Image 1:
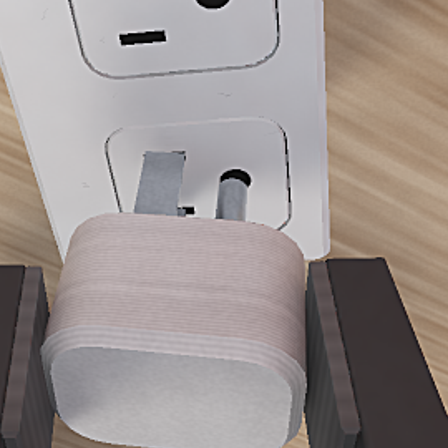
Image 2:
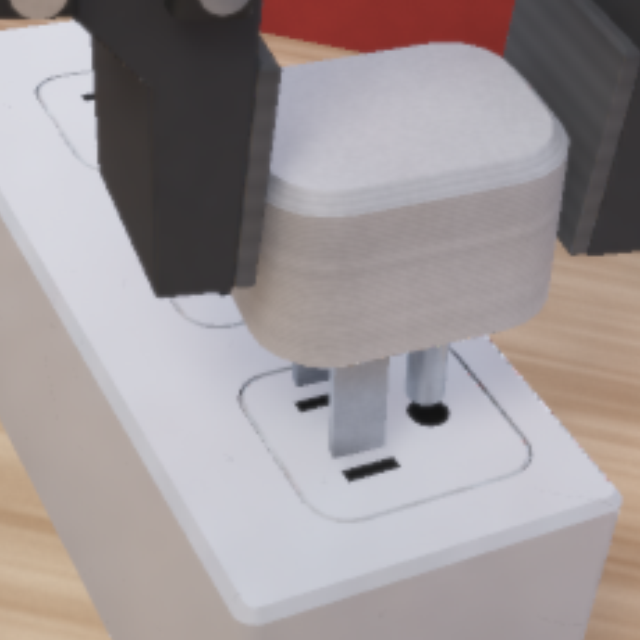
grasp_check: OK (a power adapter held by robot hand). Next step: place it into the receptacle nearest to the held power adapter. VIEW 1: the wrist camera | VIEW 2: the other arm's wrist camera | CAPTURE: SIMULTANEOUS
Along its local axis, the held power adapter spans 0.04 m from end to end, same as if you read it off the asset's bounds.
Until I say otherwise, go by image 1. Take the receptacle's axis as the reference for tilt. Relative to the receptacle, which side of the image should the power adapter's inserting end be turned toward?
Left

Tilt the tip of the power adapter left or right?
Left

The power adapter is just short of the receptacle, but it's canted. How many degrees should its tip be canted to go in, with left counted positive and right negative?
+4°

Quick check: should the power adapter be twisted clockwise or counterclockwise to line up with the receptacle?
counterclockwise

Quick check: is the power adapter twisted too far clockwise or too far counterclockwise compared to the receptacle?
clockwise

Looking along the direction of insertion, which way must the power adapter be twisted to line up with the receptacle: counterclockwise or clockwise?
counterclockwise

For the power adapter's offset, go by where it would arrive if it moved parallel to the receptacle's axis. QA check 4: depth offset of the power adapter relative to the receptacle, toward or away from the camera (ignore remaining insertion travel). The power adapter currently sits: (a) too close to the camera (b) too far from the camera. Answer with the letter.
a

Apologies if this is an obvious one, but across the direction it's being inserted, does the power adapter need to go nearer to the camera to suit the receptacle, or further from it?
further

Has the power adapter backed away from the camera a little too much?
No
